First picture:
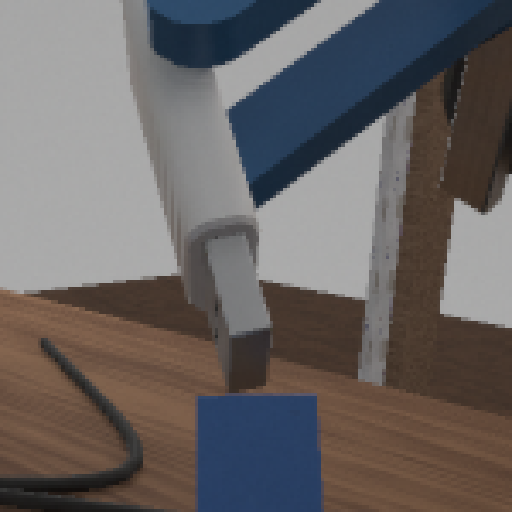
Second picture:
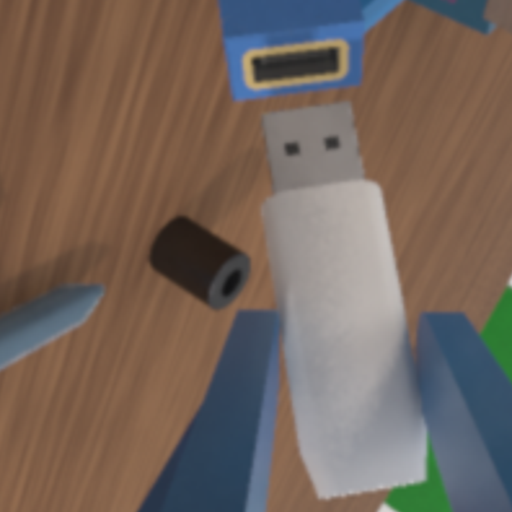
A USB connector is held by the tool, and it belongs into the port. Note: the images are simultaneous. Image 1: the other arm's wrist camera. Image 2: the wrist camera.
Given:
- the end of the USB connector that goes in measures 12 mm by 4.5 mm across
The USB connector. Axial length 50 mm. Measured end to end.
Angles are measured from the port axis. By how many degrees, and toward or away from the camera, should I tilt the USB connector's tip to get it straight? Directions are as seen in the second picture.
12 degrees, away from the camera.
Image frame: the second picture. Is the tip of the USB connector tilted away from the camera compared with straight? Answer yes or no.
no
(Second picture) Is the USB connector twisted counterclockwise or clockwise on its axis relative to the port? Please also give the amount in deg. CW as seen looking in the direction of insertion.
0°
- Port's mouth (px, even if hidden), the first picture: (252, 438)
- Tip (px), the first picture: (249, 363)
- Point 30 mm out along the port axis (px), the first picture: (245, 201)
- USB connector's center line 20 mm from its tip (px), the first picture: (206, 210)
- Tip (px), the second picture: (305, 115)
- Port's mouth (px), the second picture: (296, 64)
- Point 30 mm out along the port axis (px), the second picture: (328, 247)
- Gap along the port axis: 9 mm
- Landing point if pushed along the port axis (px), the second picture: (296, 65)
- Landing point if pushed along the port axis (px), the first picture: (252, 438)
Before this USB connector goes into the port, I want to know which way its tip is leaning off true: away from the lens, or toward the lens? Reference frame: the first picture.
Away from the lens
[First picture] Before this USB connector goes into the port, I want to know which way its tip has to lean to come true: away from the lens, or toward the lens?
Toward the lens
